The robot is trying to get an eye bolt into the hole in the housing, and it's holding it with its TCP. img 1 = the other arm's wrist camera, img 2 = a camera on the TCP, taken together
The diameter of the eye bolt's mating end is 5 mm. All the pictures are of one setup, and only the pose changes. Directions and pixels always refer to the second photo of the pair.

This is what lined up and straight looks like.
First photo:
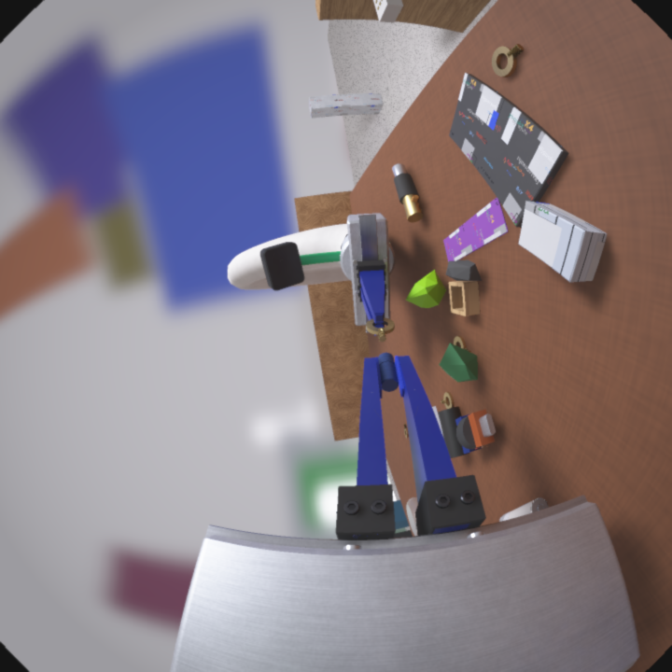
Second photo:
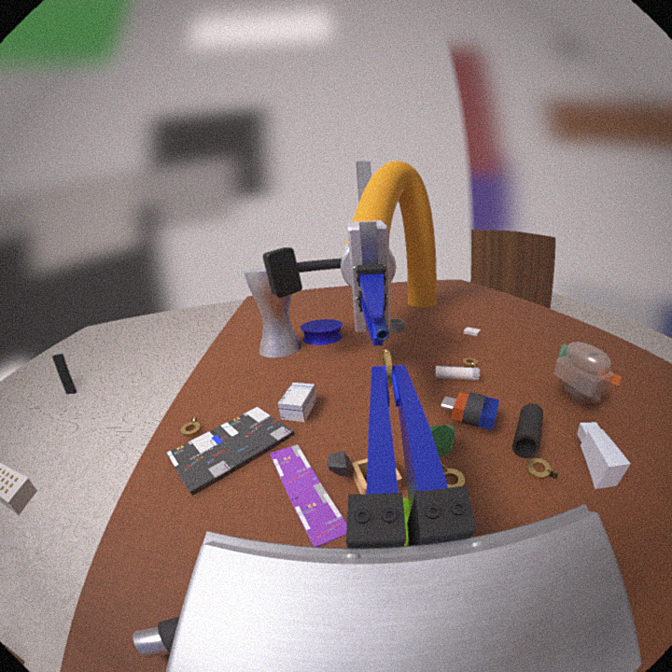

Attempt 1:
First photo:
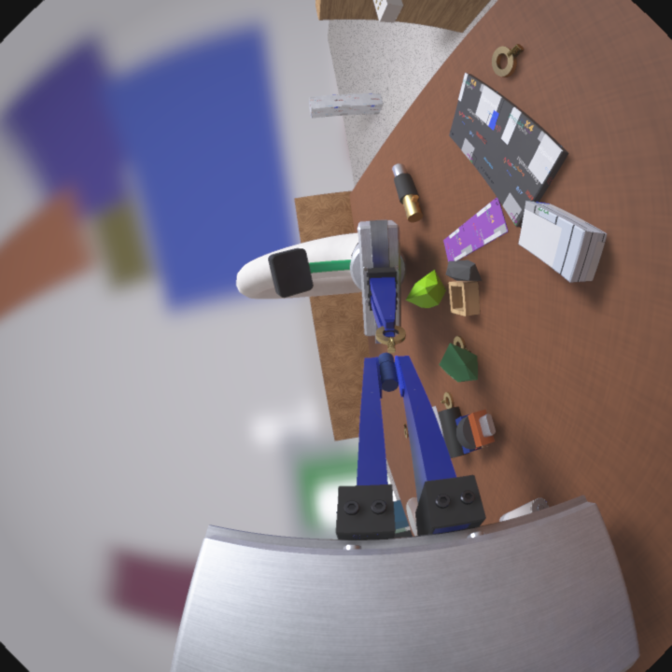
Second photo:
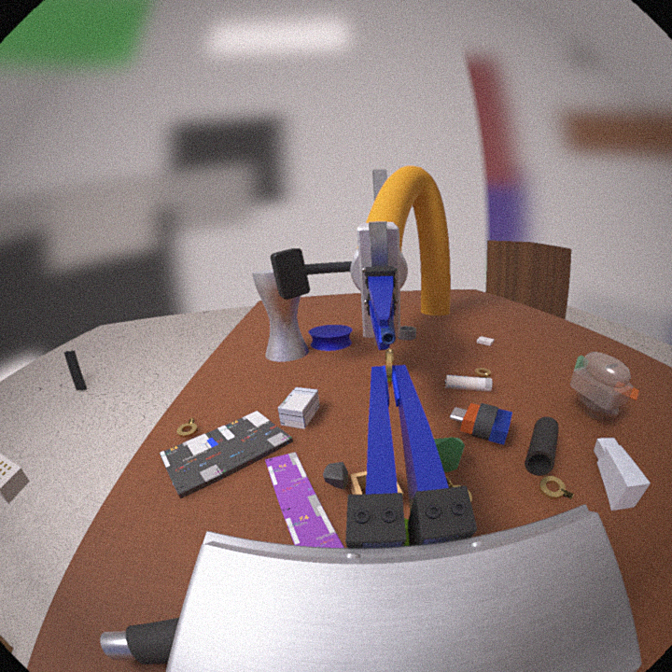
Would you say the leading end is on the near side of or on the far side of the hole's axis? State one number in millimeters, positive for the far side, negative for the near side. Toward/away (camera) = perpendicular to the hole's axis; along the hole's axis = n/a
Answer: +4.5
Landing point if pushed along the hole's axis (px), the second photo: (388, 344)

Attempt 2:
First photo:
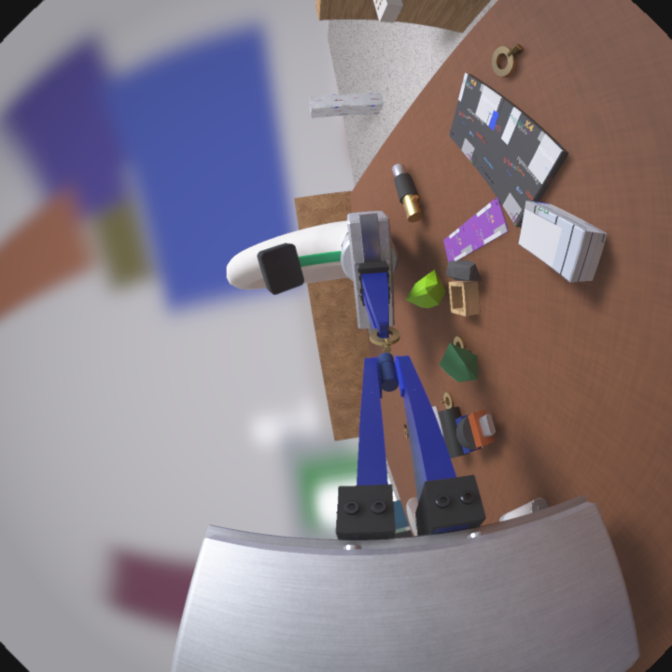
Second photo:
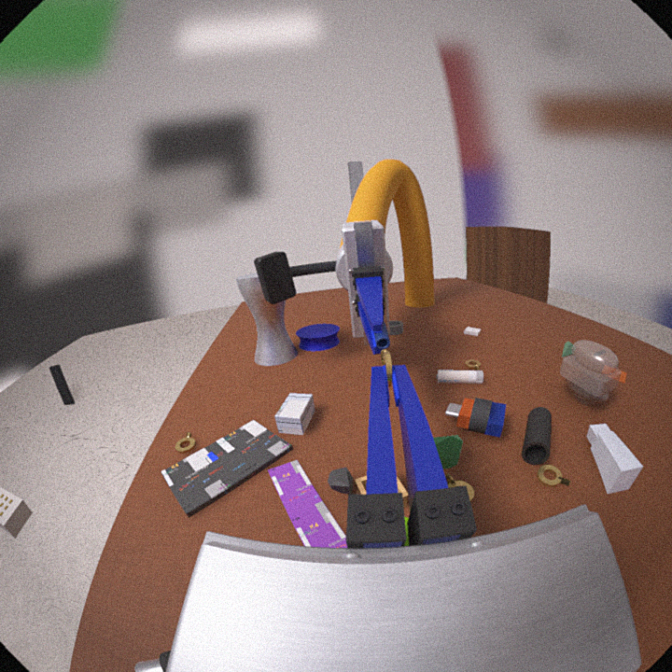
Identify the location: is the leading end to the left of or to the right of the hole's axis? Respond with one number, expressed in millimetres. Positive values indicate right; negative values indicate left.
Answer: -0.3
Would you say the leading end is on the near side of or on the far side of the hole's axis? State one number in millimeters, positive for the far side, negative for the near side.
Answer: +1.6
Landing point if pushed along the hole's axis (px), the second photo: (383, 345)

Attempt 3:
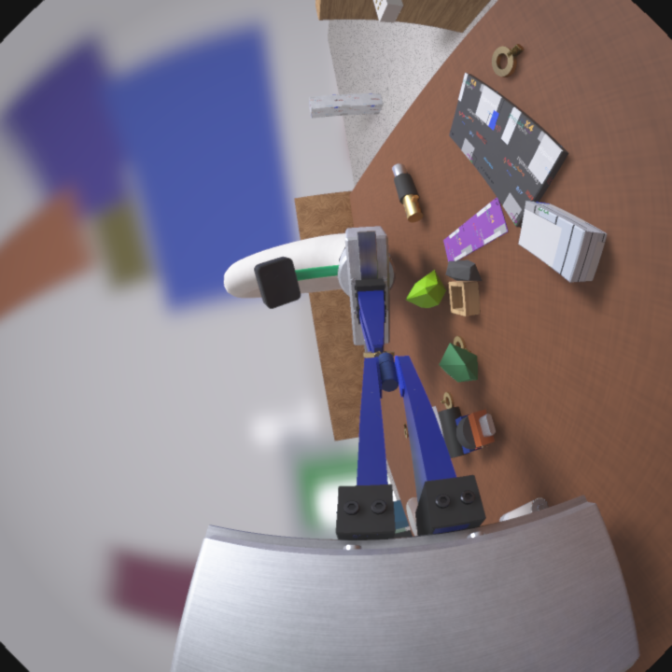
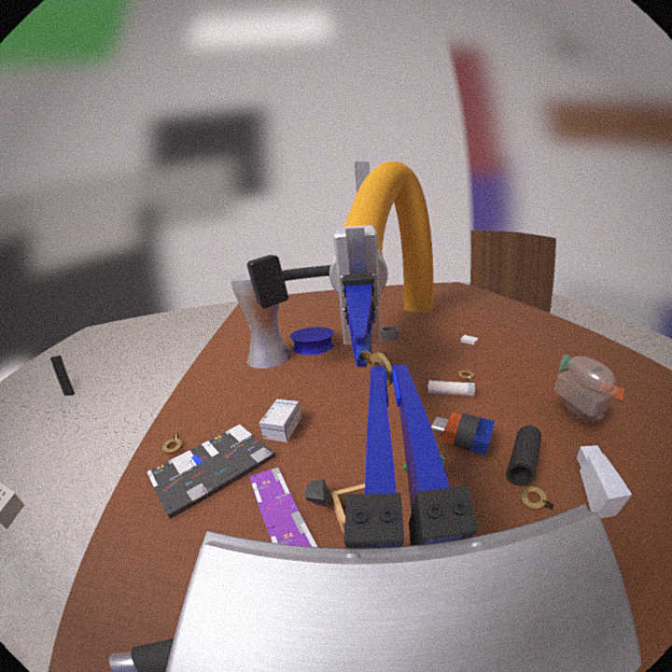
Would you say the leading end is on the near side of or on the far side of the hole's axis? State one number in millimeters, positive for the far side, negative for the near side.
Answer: -4.5
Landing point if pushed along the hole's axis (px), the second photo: (365, 351)

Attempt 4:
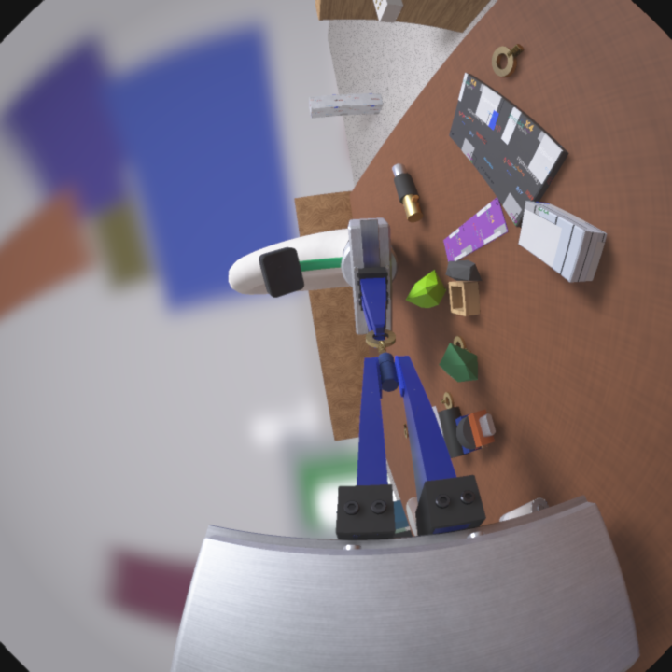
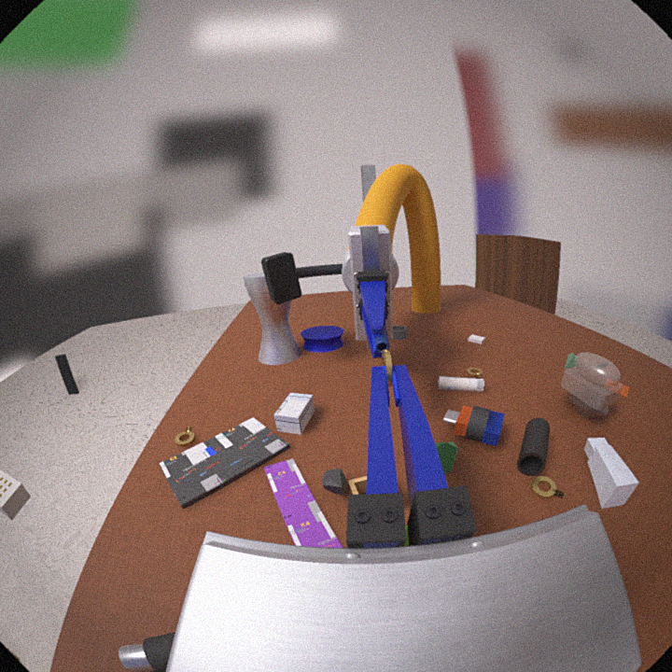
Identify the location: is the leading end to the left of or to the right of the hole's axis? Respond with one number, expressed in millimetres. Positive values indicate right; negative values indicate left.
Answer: +1.5
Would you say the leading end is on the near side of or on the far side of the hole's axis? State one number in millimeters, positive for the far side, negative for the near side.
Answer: -1.0
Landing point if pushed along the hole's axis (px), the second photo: (384, 346)
